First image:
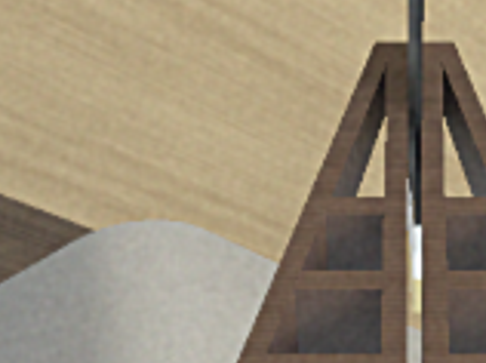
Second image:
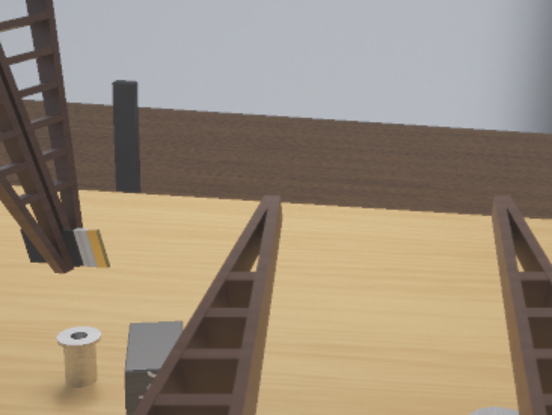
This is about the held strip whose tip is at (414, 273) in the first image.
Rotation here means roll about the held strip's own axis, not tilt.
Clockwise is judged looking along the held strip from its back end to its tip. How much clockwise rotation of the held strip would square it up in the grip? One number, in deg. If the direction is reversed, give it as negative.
4

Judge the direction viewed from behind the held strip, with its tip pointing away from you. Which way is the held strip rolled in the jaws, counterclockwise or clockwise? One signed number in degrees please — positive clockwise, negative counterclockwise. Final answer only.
-4

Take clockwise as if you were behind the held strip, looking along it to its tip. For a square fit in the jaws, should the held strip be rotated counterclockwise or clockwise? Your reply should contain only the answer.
Clockwise

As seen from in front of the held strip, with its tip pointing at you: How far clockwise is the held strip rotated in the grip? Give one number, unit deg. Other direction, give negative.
4

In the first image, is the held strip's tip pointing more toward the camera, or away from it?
Away
